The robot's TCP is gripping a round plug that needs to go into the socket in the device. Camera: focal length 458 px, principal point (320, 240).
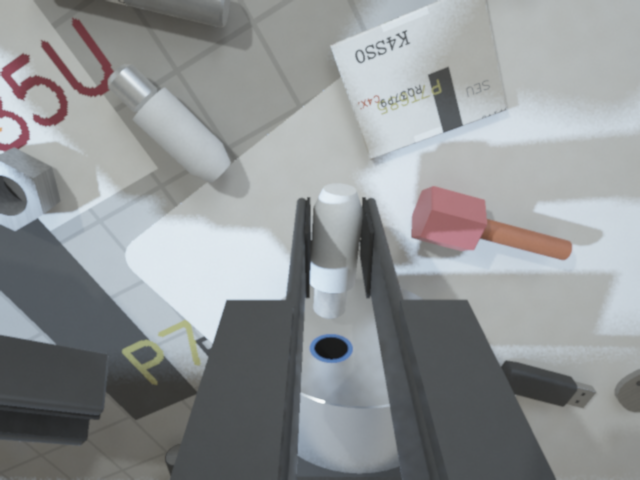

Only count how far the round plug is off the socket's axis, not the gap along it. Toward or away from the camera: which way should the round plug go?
Toward the camera
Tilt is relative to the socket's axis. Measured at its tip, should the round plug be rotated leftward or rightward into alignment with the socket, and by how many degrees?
Rightward, 4°
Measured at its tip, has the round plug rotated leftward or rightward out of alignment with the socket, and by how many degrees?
Leftward, 4°
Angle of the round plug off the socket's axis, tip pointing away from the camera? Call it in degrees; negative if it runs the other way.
0
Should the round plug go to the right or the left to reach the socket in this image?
The right
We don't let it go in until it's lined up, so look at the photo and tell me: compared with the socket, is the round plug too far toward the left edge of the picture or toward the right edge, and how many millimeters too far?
Toward the left edge, 0.9 mm
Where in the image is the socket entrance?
(331, 347)
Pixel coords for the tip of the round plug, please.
(329, 312)
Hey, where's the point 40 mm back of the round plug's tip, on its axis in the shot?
(337, 212)
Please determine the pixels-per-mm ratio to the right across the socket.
2.8
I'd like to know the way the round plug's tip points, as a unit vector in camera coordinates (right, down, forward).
[-0.06, 0.88, 0.47]
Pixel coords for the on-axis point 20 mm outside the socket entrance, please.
(331, 301)
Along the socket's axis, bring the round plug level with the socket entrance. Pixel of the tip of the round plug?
(328, 329)
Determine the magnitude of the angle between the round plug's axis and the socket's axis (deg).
4°
